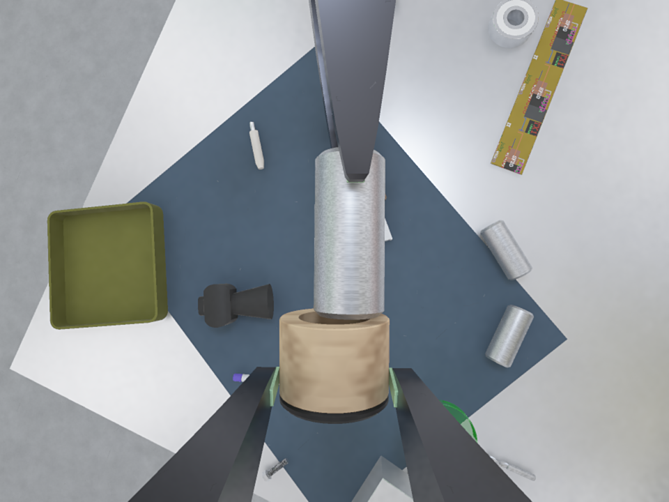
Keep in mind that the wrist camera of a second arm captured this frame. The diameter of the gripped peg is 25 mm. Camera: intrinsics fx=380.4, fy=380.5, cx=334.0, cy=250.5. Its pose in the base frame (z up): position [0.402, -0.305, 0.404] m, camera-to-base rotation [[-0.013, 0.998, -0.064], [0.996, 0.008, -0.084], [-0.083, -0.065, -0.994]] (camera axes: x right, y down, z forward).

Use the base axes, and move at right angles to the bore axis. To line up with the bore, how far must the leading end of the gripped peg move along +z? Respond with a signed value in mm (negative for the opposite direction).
-0.1

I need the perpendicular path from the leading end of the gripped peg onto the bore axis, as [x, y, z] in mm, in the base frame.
[0.0, -5.1, -0.1]

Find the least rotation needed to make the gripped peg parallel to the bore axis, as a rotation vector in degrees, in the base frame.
[0, 3, 0]

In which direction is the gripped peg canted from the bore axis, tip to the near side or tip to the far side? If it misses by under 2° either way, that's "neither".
Near side

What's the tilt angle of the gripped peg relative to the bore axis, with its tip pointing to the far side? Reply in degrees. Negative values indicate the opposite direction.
-3.0
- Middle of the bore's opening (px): (334, 316)
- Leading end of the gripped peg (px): (348, 315)
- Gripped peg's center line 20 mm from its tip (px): (349, 258)
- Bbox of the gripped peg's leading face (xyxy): [319, 311, 378, 319]
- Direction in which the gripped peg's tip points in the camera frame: [-0.01, 1.00, -0.03]

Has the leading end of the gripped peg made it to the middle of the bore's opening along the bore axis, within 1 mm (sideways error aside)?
Yes
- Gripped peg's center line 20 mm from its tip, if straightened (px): (349, 258)
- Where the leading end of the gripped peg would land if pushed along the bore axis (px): (348, 317)
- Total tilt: 3.0°
